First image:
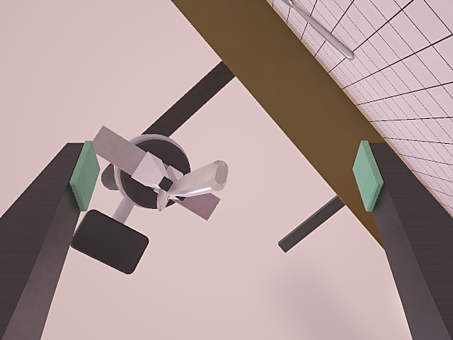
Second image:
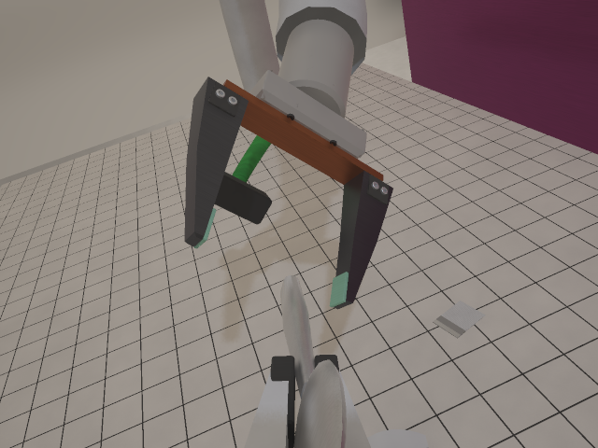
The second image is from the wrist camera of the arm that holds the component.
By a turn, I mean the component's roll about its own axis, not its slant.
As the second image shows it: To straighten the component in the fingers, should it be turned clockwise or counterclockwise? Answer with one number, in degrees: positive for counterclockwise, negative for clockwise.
+18
